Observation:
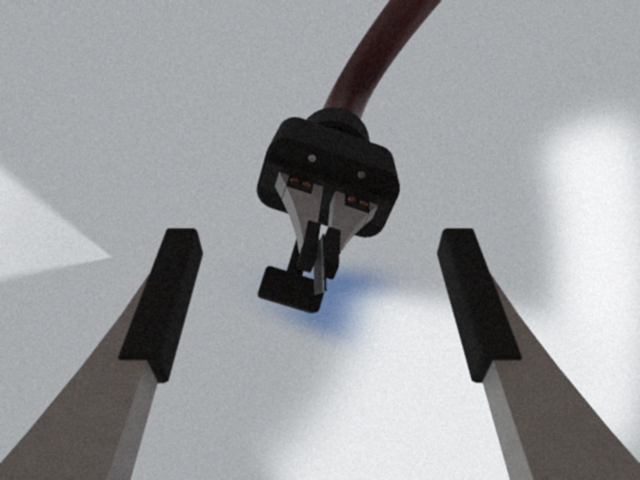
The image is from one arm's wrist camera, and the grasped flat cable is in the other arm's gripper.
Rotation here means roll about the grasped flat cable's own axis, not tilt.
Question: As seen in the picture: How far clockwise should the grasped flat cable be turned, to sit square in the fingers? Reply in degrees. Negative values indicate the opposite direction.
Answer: 19
